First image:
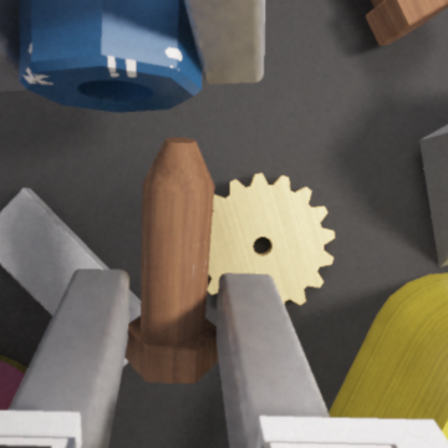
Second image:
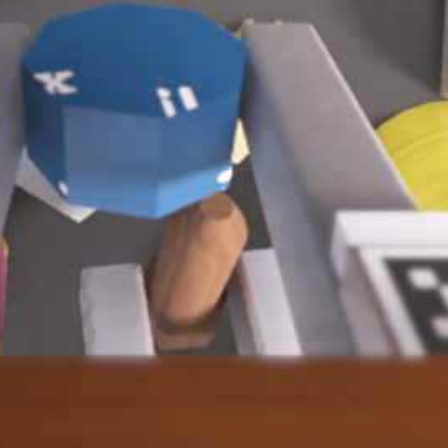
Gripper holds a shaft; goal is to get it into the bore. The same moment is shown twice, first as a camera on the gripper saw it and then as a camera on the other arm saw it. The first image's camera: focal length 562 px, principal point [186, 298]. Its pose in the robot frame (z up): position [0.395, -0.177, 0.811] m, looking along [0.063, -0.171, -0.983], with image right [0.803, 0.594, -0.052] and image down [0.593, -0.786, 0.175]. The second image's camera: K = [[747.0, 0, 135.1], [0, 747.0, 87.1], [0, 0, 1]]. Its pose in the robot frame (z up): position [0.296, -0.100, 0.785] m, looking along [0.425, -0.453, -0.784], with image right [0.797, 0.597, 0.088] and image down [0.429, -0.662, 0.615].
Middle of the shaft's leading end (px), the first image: [180, 140]
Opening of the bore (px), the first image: [115, 91]
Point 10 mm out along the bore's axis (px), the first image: [114, 137]
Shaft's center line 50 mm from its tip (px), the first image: [172, 339]
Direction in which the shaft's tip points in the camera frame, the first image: [0.05, -0.90, -0.44]
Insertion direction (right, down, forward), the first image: [0.03, -1.00, -0.09]
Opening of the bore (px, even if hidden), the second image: [141, 155]
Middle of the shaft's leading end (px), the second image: [216, 205]
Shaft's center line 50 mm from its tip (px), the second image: [181, 298]
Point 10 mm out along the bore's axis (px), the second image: [139, 195]
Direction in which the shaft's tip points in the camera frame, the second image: [0.09, -0.59, -0.80]
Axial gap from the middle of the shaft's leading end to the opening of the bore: 10.9 mm
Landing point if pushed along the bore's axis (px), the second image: [221, 162]
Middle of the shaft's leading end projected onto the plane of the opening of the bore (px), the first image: [181, 88]
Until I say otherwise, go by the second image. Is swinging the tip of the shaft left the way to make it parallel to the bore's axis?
Yes
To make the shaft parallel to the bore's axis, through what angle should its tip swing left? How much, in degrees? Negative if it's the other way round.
6.0
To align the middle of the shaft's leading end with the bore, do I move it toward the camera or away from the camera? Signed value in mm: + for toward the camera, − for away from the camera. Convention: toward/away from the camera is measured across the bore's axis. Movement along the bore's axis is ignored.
-0.2
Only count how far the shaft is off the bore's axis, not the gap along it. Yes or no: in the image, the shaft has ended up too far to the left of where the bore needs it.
No
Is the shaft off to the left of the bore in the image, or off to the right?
It's off to the right.
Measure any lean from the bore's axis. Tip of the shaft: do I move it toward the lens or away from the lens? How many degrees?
Away from the lens, 20.5°
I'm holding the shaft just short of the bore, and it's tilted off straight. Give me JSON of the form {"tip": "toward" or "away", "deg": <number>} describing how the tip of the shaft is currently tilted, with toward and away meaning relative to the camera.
{"tip": "toward", "deg": 20.5}
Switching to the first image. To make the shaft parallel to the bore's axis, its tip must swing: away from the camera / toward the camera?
Away
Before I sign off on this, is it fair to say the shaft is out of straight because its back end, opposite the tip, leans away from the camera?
Yes
